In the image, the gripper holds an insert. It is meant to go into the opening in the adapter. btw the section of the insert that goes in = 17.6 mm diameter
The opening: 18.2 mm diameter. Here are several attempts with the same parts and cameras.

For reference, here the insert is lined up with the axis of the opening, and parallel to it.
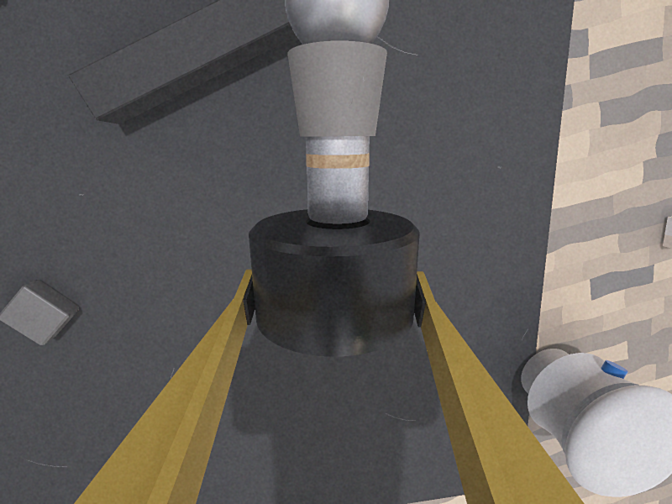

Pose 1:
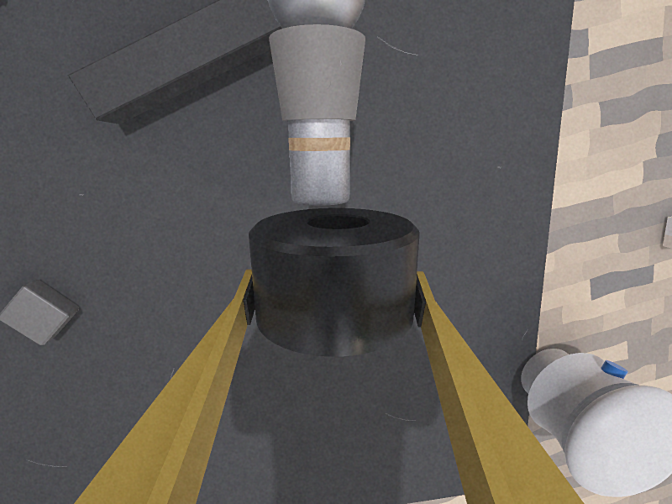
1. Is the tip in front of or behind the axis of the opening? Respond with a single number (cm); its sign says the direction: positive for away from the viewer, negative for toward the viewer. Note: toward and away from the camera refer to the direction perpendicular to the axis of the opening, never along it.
0.4
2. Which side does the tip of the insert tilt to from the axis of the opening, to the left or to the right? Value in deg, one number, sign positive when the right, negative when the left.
0
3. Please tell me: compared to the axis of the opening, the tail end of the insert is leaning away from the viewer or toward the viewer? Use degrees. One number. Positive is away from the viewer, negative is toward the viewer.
0
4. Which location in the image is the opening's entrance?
[337, 221]
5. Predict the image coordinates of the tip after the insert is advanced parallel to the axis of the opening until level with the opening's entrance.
[321, 217]
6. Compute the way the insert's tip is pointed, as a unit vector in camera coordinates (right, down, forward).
[0.01, 0.95, 0.32]

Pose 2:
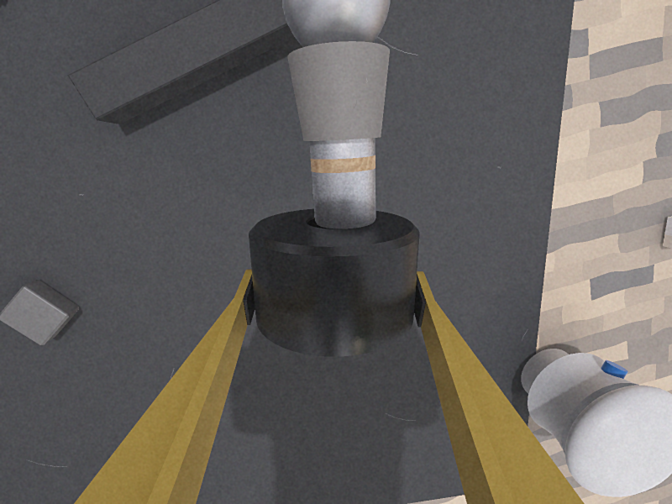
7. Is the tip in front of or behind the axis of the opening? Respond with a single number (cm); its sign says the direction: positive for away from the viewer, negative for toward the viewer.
-0.3
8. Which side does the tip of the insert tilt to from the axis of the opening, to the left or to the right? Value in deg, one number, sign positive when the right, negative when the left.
3
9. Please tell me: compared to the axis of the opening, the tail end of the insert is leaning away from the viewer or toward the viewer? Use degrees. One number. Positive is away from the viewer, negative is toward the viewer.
0
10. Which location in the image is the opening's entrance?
[337, 221]
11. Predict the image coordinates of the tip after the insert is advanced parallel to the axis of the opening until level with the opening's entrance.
[345, 223]
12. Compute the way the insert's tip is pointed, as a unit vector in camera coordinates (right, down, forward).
[0.05, 0.95, 0.32]

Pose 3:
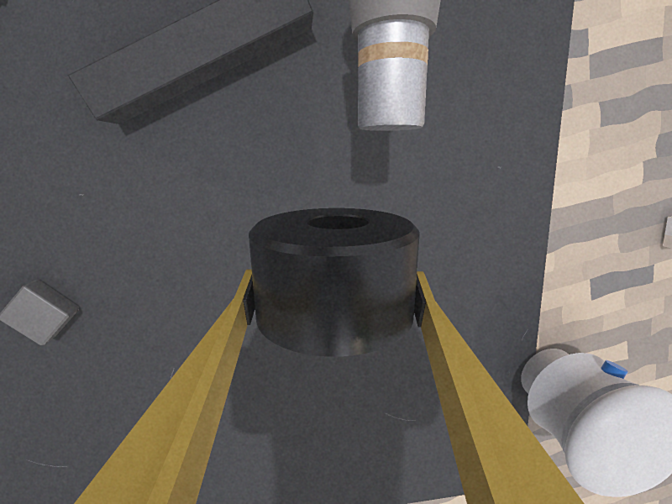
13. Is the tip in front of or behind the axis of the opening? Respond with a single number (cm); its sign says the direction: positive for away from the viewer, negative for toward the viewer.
-0.1
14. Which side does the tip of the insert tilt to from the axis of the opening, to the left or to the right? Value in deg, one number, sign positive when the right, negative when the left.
0
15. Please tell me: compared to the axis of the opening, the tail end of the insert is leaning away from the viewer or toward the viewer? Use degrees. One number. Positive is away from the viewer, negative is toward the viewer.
4
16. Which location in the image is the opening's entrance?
[337, 221]
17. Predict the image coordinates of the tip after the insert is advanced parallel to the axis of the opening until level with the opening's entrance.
[386, 222]
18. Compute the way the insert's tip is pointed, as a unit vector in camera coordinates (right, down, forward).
[0.01, 0.97, 0.24]

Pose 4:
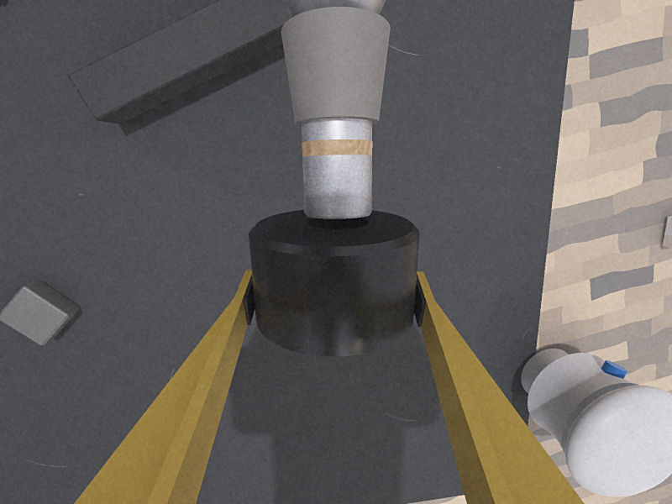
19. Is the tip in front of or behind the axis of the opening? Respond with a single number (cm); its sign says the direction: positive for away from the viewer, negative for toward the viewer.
-1.1
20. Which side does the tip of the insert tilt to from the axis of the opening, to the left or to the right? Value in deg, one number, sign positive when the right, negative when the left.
1
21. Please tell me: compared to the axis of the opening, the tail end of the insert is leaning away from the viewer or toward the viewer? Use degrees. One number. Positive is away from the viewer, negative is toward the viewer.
5
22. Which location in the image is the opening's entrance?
[337, 221]
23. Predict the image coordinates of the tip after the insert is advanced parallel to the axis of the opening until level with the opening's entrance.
[338, 230]
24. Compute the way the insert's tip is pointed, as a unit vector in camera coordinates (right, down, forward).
[0.02, 0.97, 0.22]

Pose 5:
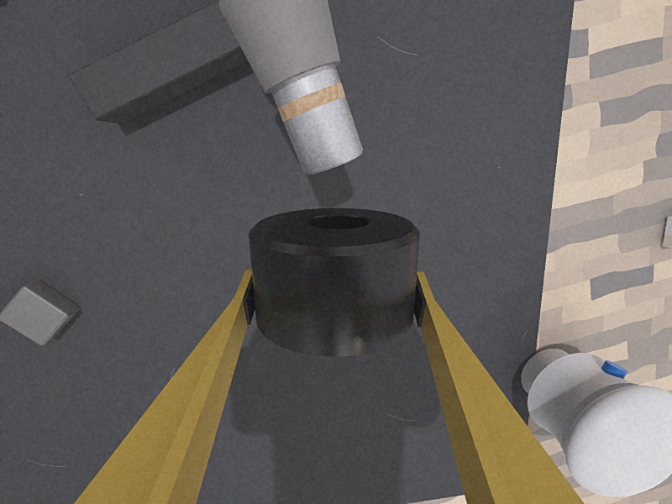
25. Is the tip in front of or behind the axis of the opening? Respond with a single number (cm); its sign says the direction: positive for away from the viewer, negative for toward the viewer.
-0.1
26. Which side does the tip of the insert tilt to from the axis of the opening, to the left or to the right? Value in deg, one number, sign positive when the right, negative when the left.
20
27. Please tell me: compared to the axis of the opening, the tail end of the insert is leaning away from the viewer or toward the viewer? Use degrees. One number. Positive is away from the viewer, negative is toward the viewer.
-4
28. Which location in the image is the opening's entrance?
[337, 221]
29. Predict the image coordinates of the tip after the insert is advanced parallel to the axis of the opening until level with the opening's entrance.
[334, 222]
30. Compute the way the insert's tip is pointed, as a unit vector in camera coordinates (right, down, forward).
[0.35, 0.87, 0.35]

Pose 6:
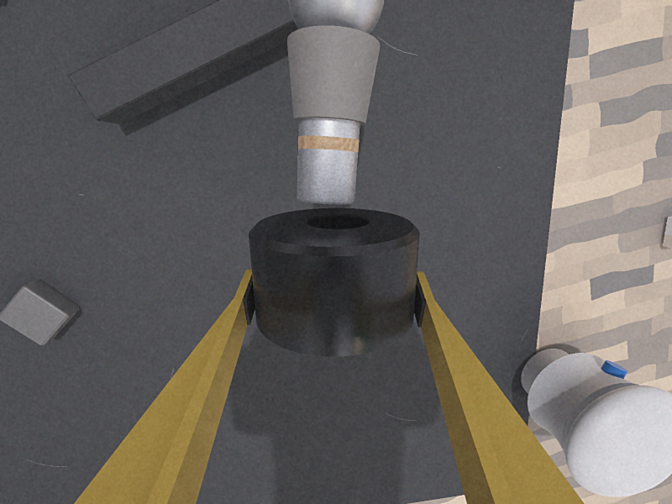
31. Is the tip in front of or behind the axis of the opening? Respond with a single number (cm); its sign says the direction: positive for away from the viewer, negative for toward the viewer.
0.4
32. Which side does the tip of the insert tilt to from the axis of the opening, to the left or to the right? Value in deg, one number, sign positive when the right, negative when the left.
-4
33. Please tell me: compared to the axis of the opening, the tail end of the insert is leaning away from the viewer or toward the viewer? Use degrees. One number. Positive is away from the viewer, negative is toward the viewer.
4
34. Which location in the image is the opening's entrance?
[337, 221]
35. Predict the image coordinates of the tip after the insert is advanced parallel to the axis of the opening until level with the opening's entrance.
[325, 217]
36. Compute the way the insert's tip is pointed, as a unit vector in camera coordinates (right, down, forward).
[-0.06, 0.97, 0.24]

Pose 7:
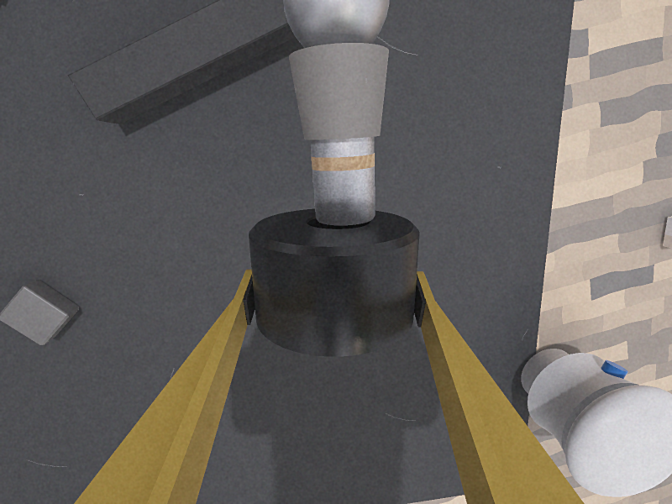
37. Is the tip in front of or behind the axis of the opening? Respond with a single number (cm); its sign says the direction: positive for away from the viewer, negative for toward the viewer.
0.0
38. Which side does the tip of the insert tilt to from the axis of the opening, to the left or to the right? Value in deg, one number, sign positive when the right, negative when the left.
2
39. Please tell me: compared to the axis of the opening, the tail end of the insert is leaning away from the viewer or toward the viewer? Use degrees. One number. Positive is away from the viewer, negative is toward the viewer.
-1
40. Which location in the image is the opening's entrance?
[337, 221]
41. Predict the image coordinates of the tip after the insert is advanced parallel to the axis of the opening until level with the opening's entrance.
[345, 220]
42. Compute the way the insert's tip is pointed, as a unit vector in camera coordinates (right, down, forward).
[0.05, 0.94, 0.34]
